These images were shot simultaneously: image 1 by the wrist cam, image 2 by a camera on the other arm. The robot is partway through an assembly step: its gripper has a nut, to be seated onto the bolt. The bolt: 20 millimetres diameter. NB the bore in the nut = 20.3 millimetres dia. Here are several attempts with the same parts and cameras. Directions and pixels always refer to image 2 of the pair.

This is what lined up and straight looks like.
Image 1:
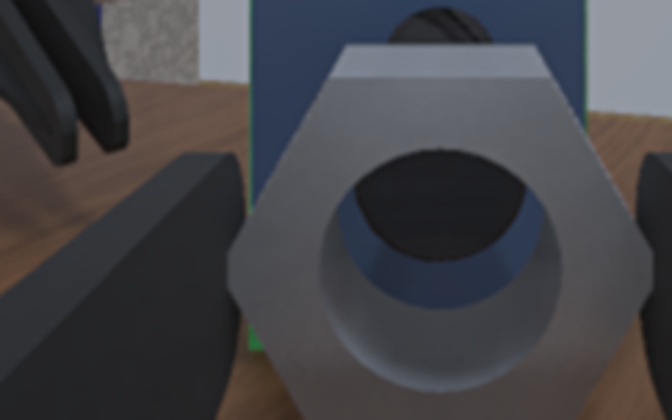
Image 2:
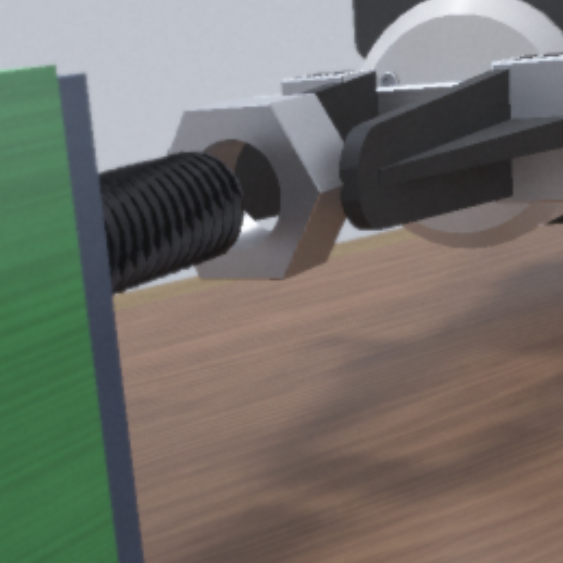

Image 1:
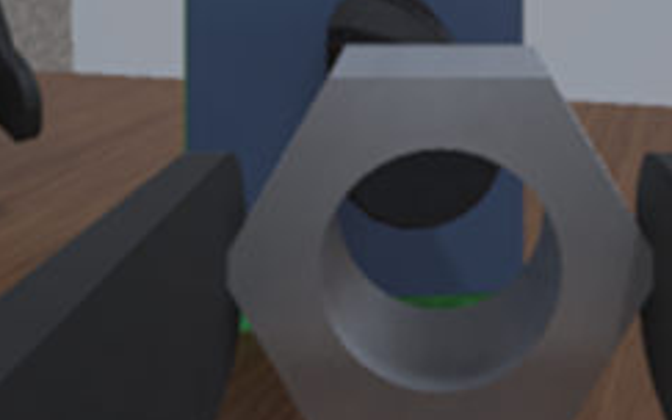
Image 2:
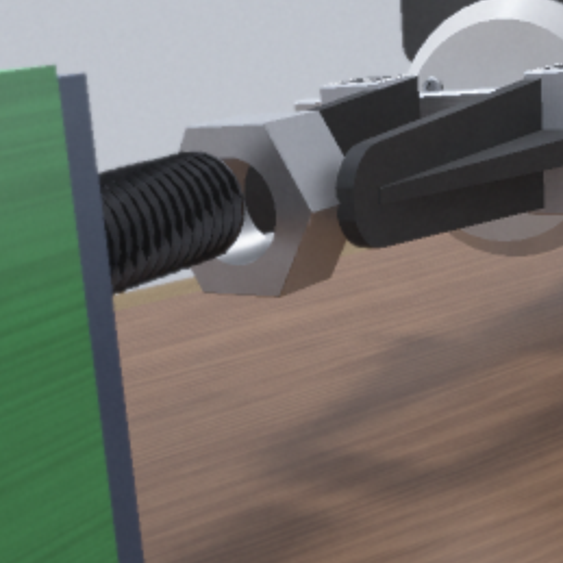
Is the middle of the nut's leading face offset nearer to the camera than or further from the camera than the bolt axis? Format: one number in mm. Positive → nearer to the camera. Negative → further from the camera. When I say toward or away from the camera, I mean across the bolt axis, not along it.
-2
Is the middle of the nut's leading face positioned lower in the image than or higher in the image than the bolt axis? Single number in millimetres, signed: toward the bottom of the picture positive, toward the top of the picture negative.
+3
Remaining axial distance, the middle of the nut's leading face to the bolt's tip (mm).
12 mm

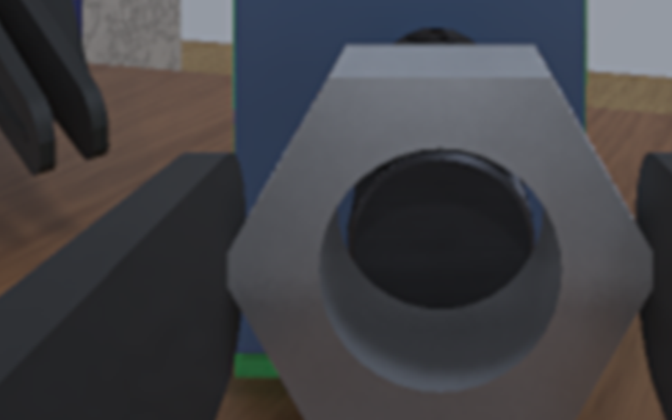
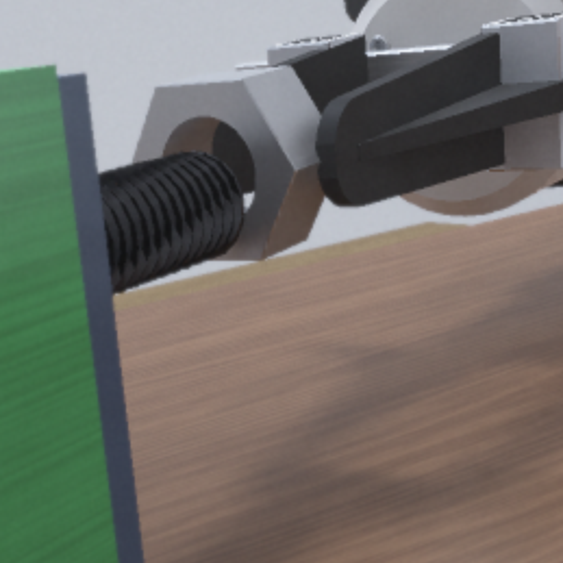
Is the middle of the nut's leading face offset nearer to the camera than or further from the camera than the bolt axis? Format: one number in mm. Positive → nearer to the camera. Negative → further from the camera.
+1
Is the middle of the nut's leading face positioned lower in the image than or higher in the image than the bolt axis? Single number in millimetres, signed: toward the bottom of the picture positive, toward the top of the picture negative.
-5
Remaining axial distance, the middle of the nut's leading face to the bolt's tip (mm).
3 mm

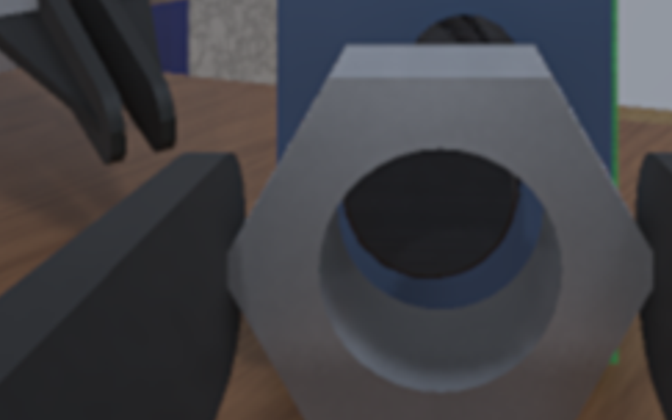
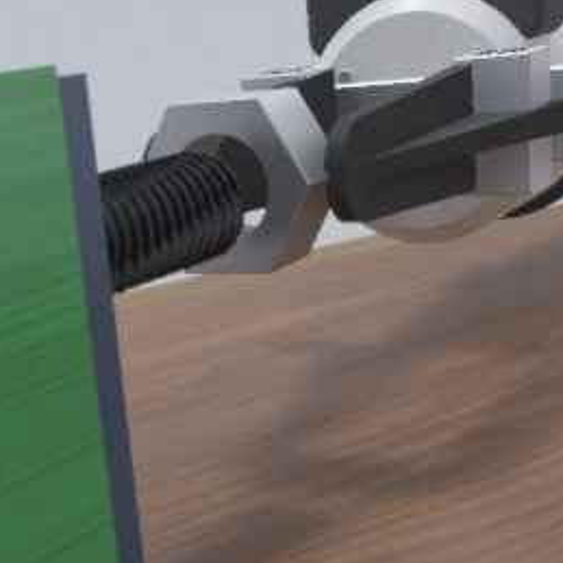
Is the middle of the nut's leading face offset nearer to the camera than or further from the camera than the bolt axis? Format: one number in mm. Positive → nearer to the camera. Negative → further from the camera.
-2
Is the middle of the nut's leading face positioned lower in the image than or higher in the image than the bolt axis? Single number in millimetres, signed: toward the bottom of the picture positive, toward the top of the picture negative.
-2
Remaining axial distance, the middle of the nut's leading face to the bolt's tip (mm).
10 mm
